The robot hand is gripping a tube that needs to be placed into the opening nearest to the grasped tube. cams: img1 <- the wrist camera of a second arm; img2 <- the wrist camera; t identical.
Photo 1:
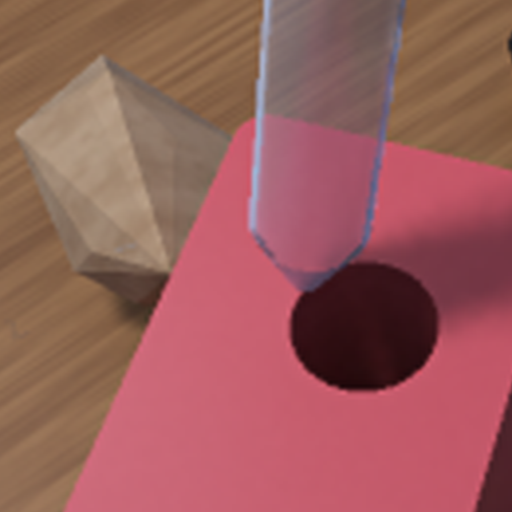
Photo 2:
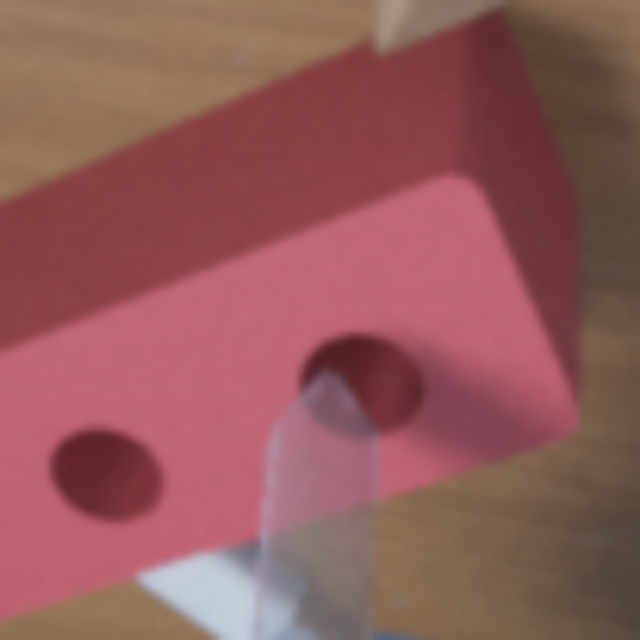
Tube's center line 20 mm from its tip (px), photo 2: (319, 506)
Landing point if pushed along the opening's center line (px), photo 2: (335, 351)
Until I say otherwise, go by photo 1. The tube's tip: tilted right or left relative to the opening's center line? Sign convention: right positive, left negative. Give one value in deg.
-6.4
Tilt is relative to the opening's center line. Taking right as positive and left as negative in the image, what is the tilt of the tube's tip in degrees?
-6.4°
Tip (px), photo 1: (304, 279)
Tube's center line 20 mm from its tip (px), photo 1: (318, 152)
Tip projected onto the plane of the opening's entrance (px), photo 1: (308, 317)
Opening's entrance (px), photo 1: (364, 325)
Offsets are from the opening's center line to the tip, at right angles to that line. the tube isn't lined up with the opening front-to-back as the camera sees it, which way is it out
back, away from the camera
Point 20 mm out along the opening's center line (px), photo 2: (341, 492)
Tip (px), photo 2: (328, 383)
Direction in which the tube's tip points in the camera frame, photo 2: [0.06, -0.76, 0.65]
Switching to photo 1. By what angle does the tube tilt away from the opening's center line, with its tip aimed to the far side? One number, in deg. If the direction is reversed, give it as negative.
1.1
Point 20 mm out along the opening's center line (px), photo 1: (357, 202)
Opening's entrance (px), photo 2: (360, 387)
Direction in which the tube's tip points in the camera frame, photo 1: [-0.10, 0.68, 0.73]
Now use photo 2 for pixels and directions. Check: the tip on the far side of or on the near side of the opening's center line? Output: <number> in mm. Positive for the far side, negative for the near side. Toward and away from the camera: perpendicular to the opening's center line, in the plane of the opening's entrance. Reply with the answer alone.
-4
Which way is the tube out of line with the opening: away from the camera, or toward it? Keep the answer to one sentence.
It is out of line toward the camera.
